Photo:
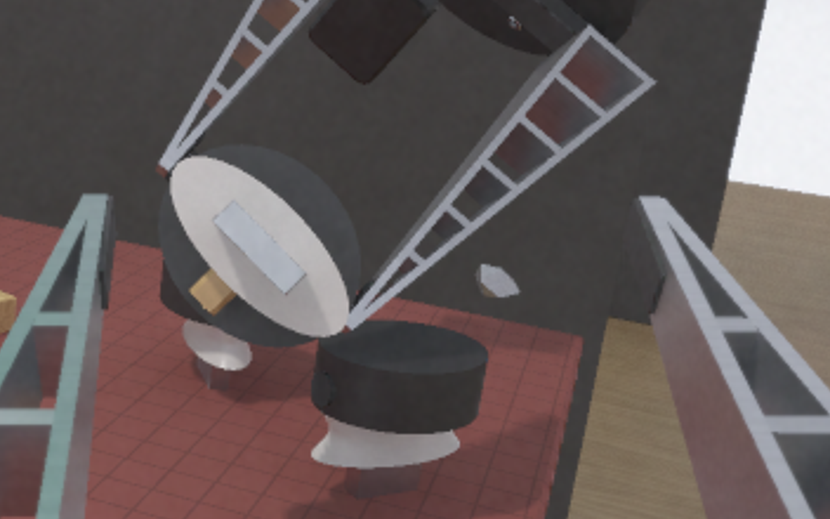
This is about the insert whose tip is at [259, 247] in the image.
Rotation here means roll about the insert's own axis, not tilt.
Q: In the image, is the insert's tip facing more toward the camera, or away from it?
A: Toward
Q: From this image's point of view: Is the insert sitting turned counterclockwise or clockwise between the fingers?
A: Clockwise
